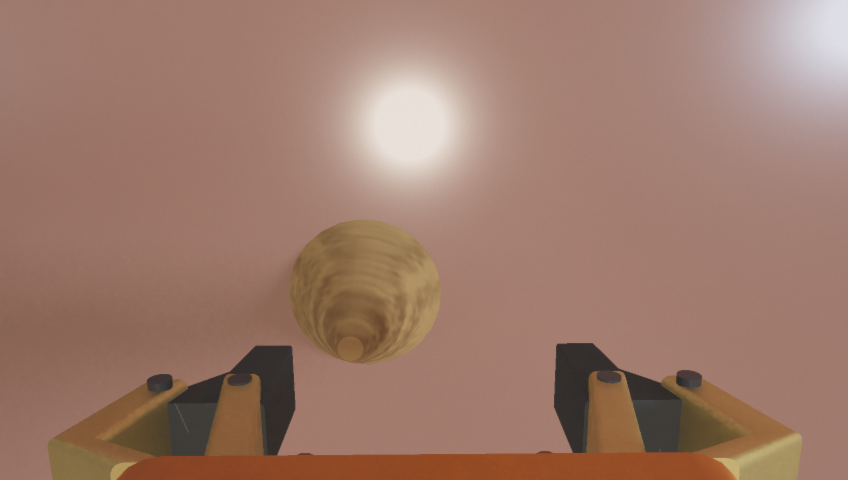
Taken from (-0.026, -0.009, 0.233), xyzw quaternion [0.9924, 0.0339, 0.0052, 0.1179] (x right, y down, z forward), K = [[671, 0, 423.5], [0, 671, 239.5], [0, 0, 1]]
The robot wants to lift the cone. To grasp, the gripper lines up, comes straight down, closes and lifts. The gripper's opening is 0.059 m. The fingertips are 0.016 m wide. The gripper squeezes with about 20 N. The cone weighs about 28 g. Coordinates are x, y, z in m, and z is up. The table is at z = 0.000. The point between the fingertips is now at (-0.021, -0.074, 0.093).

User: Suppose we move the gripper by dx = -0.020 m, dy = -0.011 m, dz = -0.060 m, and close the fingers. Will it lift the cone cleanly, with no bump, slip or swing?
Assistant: Yes

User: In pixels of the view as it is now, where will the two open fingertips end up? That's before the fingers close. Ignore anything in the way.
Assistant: (263, 325) and (450, 323)

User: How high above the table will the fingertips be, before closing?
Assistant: 0.033 m
